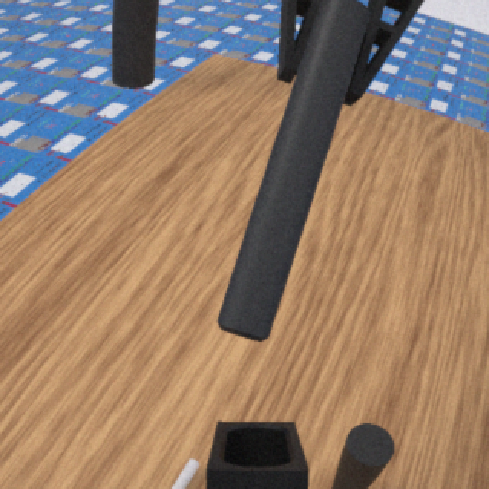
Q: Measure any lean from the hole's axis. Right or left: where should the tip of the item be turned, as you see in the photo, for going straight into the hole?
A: right

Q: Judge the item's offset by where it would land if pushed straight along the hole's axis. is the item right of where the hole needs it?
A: no

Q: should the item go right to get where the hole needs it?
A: yes
